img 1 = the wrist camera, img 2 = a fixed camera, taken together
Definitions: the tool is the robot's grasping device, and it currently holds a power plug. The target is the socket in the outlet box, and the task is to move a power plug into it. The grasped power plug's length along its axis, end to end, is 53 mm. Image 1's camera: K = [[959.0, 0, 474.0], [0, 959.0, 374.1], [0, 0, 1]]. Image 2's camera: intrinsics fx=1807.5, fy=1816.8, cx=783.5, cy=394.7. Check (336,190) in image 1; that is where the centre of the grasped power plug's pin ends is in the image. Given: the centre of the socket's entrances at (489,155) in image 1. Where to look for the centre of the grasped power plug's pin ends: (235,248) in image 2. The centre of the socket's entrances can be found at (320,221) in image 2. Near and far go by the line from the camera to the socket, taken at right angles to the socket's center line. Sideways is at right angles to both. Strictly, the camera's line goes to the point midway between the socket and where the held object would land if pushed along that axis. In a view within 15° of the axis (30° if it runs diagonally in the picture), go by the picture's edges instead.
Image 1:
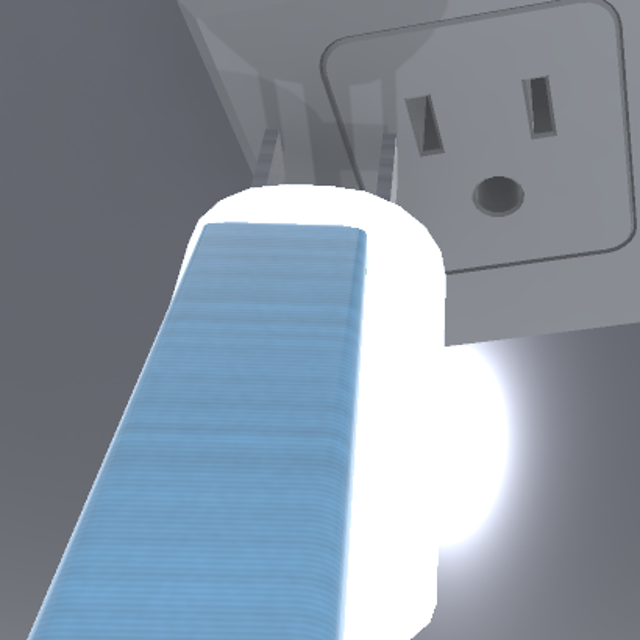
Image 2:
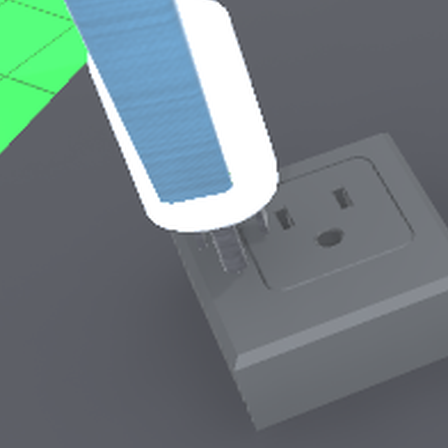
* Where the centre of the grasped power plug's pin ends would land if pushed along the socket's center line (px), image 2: (236,253)
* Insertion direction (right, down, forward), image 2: [0.06, 0.69, 0.72]
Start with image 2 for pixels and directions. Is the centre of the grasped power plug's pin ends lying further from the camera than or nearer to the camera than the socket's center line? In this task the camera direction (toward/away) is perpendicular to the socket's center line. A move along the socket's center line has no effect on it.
Nearer
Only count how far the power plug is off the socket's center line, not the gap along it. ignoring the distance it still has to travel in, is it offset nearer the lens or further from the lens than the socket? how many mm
nearer the lens, 2 mm
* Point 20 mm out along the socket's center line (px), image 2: (296,144)
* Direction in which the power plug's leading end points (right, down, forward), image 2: [0.06, 0.69, 0.72]
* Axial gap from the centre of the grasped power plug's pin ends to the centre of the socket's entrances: 1 mm
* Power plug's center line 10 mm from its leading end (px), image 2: (221,211)
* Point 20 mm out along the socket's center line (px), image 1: (491,276)
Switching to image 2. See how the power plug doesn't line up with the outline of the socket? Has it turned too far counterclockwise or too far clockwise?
clockwise
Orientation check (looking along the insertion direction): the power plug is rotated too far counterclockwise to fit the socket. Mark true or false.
False
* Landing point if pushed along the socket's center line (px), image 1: (337,183)
